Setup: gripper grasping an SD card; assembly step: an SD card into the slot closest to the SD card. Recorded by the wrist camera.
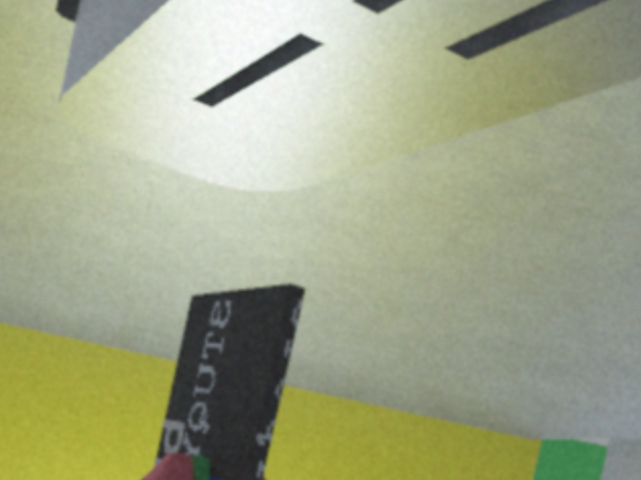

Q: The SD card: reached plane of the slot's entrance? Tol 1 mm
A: No
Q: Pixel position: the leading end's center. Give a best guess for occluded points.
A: (243, 291)
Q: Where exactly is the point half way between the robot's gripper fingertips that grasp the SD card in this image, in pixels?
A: (196, 474)
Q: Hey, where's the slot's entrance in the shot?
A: (250, 74)
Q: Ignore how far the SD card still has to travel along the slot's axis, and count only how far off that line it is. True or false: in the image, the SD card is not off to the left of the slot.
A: True
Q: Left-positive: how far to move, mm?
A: 4.5 mm
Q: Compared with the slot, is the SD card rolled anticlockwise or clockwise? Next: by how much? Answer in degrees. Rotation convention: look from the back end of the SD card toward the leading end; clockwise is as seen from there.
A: 1° anticlockwise
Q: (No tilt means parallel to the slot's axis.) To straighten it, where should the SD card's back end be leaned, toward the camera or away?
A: It should be leaned toward the camera.
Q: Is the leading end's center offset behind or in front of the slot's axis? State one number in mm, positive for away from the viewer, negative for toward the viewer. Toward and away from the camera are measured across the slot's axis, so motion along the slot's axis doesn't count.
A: 2.0
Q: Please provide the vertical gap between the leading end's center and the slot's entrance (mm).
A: 24.4
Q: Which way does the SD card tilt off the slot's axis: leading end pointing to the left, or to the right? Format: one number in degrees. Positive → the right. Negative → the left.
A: 0
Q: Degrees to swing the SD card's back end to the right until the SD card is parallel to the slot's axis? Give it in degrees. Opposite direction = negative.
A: 0
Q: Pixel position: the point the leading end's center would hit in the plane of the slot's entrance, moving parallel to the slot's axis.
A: (287, 89)
